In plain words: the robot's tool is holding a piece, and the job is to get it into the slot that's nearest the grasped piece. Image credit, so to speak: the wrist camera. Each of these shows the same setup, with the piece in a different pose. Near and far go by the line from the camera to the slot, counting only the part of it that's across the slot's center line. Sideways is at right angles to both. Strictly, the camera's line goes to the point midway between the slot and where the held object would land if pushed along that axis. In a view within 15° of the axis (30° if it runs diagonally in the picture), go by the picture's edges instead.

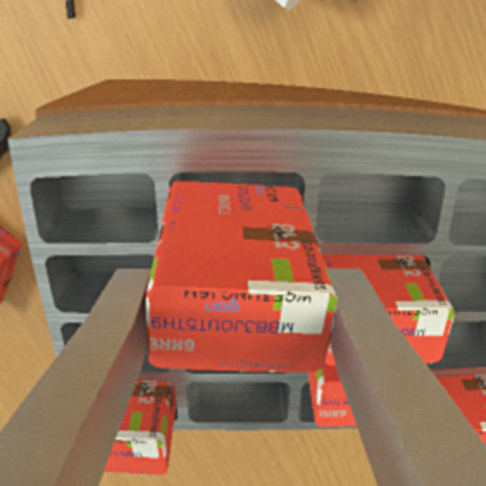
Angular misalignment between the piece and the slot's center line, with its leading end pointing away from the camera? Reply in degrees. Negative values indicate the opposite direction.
0
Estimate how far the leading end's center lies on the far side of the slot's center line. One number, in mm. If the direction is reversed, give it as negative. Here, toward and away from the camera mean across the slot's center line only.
0.6
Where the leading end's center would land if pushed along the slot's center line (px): [233, 209]
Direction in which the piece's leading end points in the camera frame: [-0.04, -0.53, 0.84]

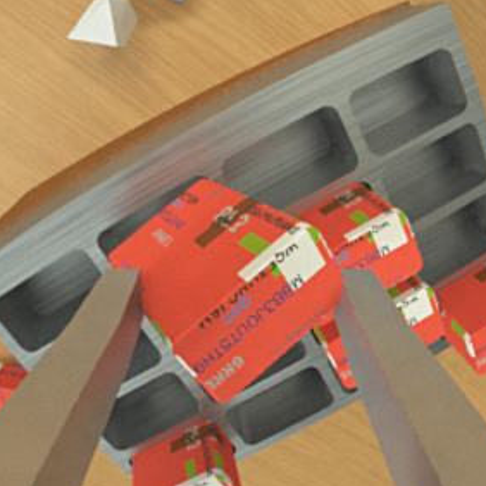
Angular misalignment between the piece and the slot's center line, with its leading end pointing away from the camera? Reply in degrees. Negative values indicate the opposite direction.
2
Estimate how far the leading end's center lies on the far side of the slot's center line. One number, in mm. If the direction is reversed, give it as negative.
-1.2
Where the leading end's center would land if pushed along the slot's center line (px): [173, 231]
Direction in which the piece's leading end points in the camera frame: [-0.45, -0.34, 0.83]

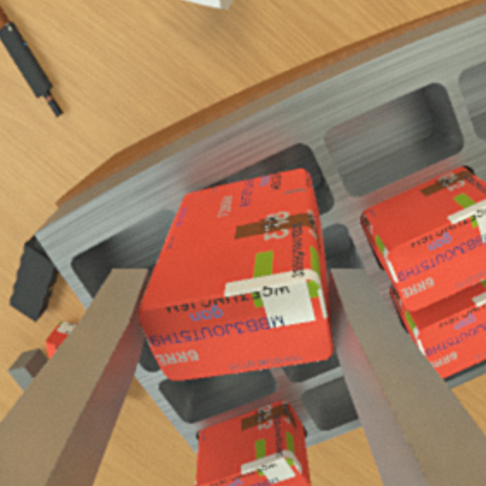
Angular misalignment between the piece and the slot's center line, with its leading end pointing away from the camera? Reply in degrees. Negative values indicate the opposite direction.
-7
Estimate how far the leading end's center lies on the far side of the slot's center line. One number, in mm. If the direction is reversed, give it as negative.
1.7
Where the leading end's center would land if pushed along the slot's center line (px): [252, 207]
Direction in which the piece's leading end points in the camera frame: [0.08, -0.56, 0.82]

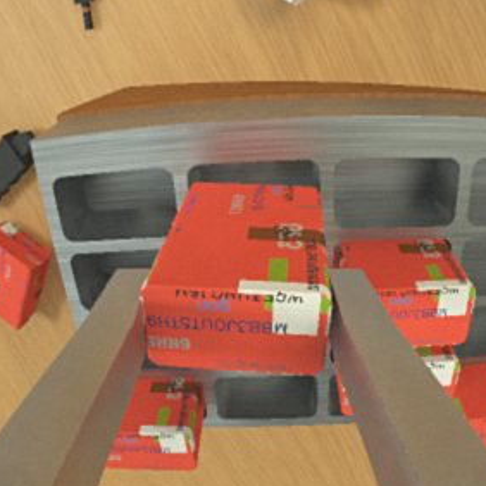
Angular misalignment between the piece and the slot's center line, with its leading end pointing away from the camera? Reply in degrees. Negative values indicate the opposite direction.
-2
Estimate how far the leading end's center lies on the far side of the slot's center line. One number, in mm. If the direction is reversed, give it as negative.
3.0
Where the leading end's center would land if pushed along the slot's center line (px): [254, 205]
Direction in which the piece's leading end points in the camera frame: [0.09, -0.53, 0.84]

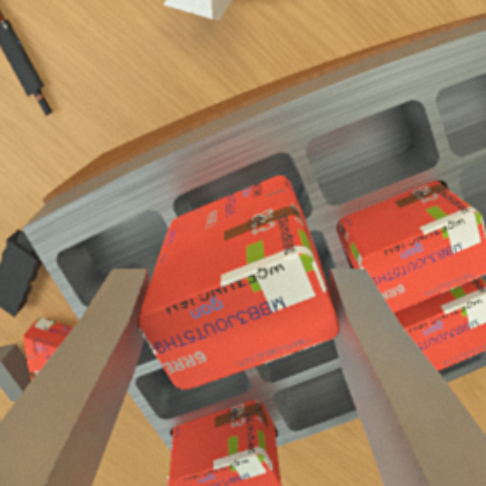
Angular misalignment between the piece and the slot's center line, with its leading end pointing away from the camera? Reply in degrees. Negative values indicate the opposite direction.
-1
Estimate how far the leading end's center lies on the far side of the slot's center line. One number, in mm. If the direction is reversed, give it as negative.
3.7
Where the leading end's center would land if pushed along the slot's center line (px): [238, 217]
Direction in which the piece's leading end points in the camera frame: [0.00, -0.45, 0.89]

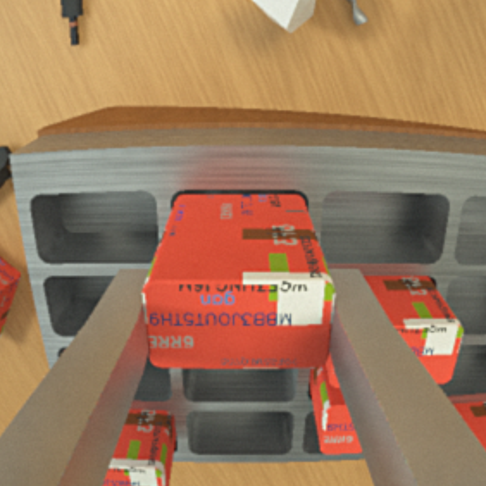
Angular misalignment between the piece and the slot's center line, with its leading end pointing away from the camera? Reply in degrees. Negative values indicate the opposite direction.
0
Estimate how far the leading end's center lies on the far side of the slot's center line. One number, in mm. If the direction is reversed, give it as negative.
0.0
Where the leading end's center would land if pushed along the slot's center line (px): [239, 227]
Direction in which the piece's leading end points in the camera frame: [0.00, -0.45, 0.89]

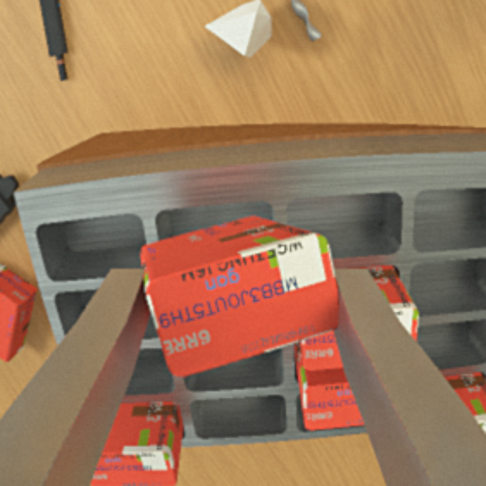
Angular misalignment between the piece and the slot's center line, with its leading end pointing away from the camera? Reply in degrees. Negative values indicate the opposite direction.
18
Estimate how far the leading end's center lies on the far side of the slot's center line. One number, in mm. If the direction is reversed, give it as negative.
-1.1
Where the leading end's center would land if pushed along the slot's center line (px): [211, 234]
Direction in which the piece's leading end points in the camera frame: [-0.21, -0.19, 0.96]

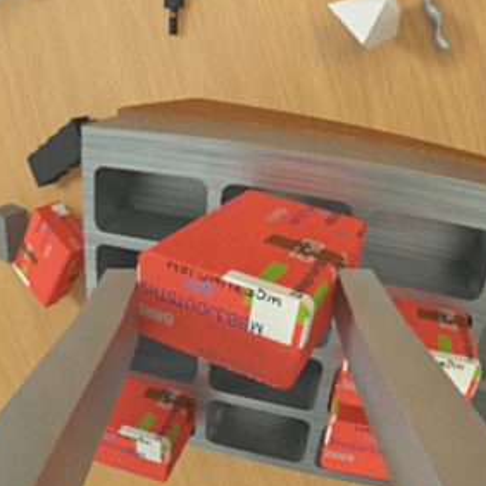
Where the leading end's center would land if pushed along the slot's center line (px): [301, 231]
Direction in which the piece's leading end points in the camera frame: [0.41, -0.38, 0.83]
